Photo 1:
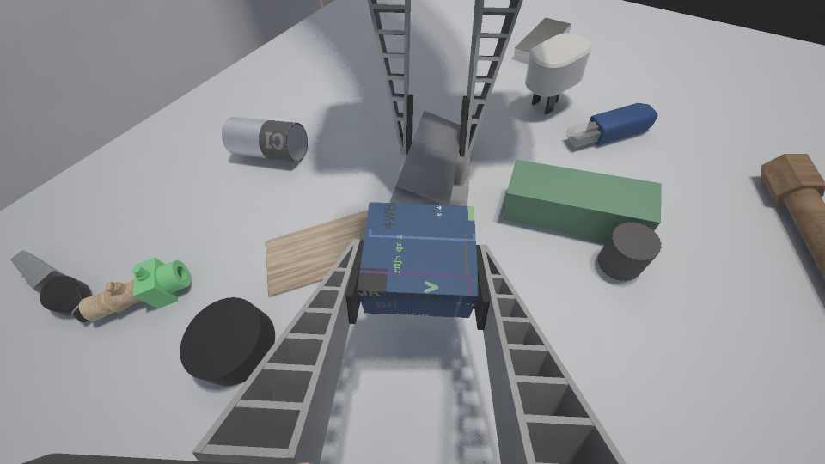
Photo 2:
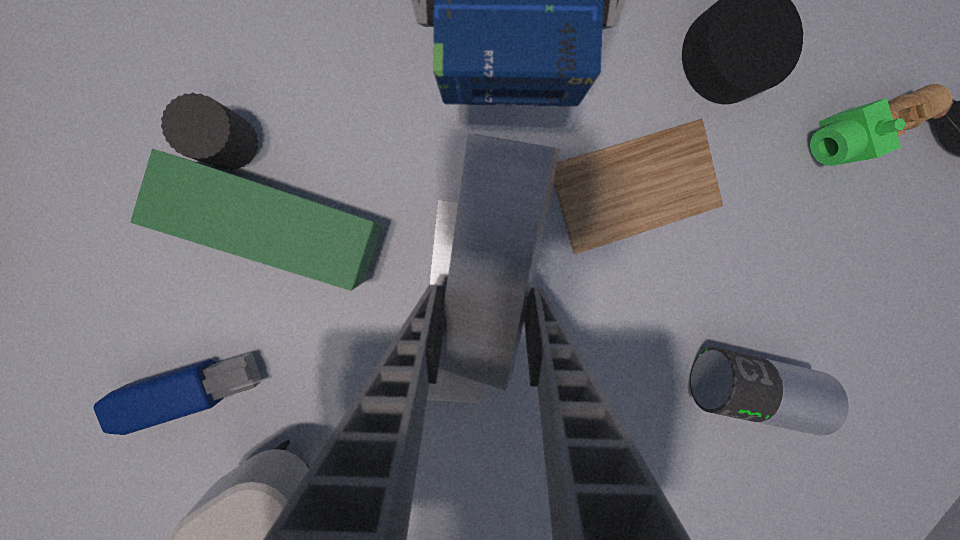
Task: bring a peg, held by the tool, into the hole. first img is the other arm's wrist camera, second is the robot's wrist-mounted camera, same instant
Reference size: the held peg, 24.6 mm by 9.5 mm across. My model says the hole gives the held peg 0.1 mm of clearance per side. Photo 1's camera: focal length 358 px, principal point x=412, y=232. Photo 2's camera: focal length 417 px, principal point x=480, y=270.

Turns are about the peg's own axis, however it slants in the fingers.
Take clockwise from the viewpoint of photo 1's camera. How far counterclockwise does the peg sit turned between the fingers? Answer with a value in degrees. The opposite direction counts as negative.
-18
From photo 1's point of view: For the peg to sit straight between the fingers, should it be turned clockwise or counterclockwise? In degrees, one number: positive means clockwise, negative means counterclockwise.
-18
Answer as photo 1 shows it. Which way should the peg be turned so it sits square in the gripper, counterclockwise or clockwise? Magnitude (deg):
counterclockwise, 18°
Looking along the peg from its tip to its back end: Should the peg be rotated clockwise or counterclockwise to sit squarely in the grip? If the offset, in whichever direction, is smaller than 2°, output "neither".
counterclockwise
